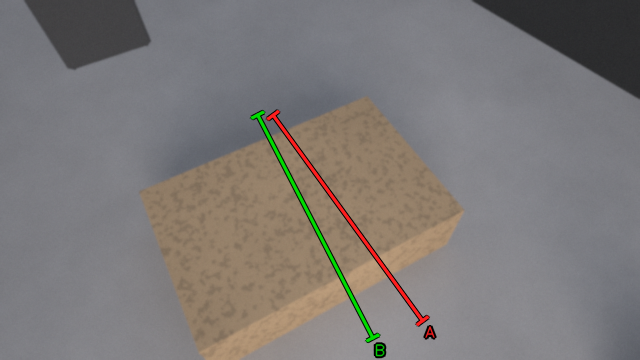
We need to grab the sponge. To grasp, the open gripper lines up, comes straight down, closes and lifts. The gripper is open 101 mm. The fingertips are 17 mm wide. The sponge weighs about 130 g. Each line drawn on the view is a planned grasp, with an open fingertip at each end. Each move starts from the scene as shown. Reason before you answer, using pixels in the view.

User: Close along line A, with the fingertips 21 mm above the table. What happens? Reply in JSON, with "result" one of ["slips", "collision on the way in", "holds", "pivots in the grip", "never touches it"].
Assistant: Open fingertips: (273, 115) and (422, 320)
Way in: clear.
The fingers overlap it by 6 mm from their tips.
Width at the pads: 63 mm
Once gripped, the pads press on it head-on.
Weight: about 130 g
Center of mass: (300, 219), 13 mm horizontally from the middle of where it's gripped
The pads can hold that.
Answer: {"result": "holds"}

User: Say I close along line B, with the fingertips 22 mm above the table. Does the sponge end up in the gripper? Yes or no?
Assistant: Open fingertips: (257, 115) and (372, 337)
Way in: clear.
The fingers overlap it by 6 mm from their tips.
Width at the pads: 63 mm
Once gripped, the pads press on it head-on.
Weight: about 130 g
Center of mass: (300, 219), 2 mm horizontally from the middle of where it's gripped
The pads can hold that.
Answer: Yes
